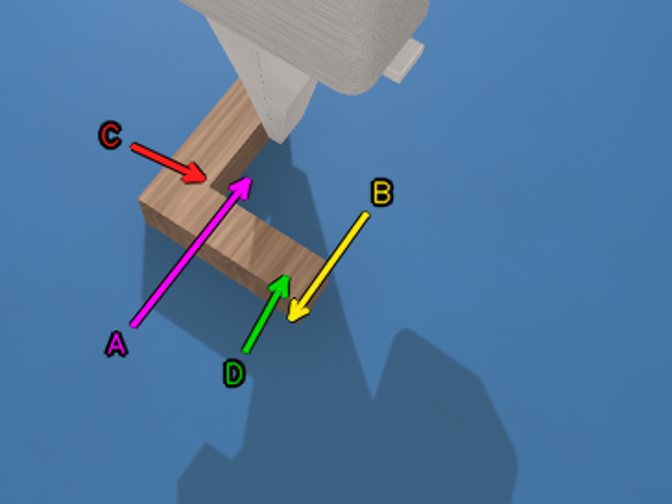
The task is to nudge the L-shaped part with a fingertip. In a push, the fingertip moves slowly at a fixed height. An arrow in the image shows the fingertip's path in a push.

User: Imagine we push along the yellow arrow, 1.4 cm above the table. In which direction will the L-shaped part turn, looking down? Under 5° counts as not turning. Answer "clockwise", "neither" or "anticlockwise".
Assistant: clockwise
